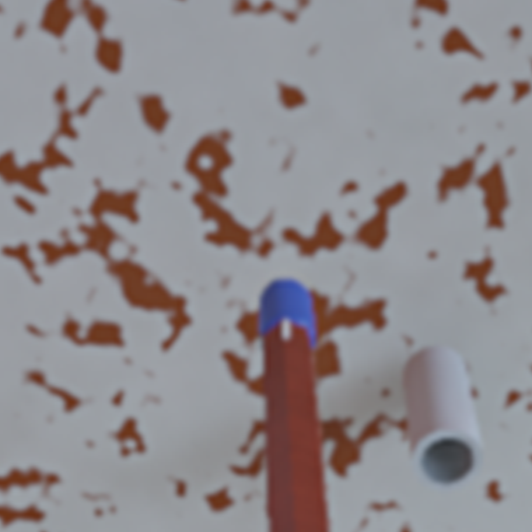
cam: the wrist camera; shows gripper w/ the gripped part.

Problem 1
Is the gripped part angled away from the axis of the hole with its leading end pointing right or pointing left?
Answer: left
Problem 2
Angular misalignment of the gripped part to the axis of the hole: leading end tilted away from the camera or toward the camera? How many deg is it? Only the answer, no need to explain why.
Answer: away, 1°
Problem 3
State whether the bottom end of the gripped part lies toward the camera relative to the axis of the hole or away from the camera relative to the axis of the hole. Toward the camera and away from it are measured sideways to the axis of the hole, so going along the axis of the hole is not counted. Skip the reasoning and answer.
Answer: toward
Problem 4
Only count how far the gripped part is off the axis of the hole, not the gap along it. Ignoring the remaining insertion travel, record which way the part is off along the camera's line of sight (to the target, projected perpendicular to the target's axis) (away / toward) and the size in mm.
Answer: Toward, 29 mm
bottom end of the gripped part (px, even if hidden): [284, 299]
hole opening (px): [447, 461]
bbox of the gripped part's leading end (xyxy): [266, 281, 303, 317]
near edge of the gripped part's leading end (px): [282, 281]
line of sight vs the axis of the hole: 32°
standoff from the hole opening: 2 mm
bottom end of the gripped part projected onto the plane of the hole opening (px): [285, 293]
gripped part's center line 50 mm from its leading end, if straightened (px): [278, 496]
